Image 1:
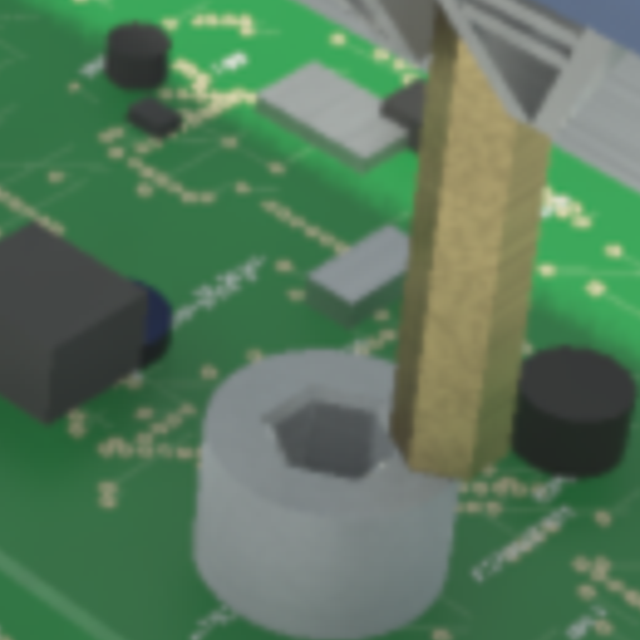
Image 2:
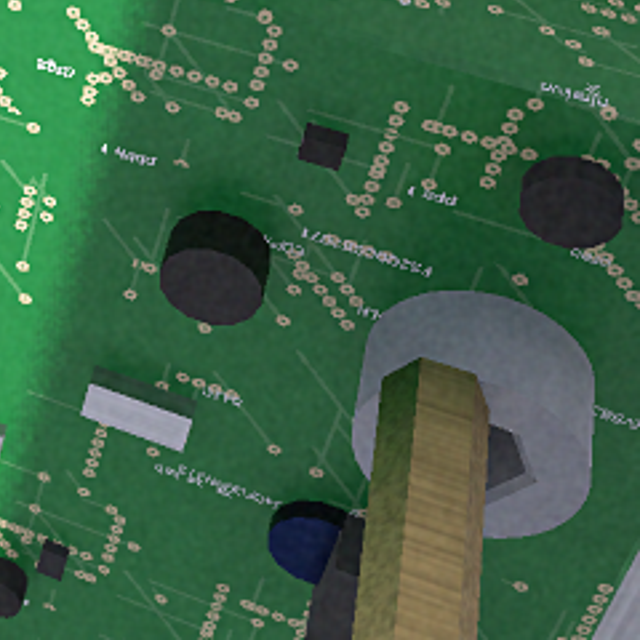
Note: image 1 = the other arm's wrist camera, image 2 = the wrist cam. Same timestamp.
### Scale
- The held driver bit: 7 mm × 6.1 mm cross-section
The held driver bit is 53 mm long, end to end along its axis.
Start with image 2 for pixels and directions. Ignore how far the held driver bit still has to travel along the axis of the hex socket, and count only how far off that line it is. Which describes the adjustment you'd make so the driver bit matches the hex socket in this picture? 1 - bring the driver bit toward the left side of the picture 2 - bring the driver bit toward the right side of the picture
2

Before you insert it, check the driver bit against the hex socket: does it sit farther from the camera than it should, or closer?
Closer

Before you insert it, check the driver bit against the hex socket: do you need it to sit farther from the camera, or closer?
Farther

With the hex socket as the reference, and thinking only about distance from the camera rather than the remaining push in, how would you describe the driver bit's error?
Closer to the camera than the target
